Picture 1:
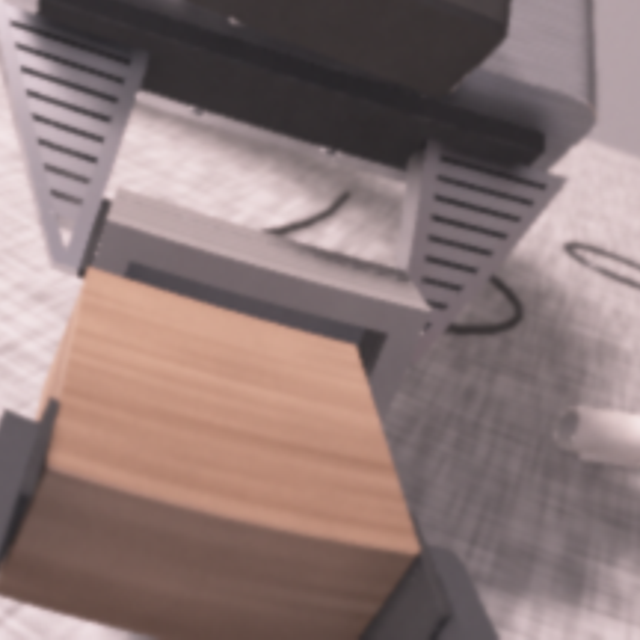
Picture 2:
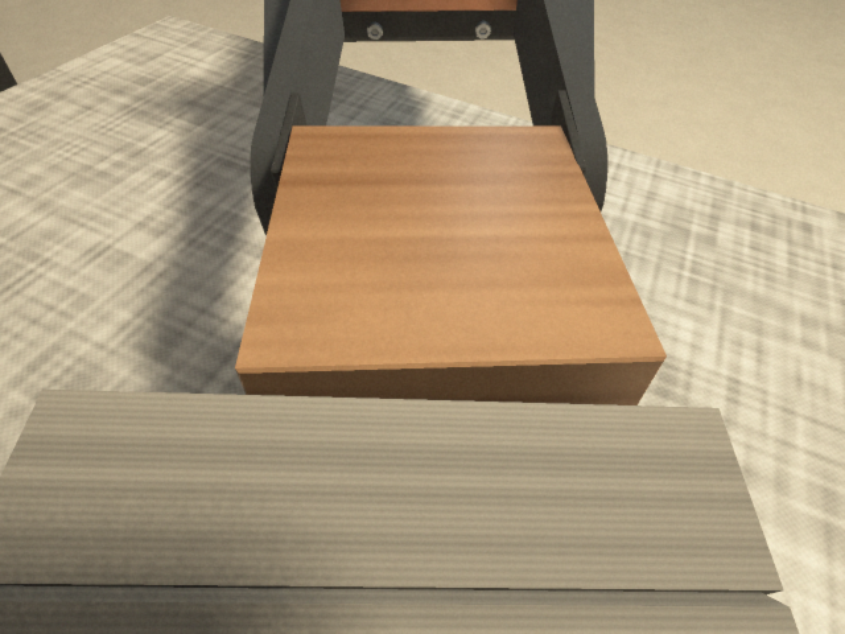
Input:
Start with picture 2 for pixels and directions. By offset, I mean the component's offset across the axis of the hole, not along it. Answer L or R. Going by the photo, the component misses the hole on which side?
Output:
R

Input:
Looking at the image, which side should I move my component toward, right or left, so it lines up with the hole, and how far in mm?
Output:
Left, 7.2 mm

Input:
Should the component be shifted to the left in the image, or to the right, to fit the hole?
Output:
It should be shifted to the left.

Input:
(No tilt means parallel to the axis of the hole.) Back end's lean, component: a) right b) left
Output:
b

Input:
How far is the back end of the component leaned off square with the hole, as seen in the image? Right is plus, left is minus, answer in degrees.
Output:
-3°

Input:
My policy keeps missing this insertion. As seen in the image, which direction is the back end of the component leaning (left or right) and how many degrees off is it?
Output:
Left, 3 degrees

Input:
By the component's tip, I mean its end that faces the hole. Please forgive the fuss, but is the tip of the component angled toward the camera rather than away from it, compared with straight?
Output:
Yes
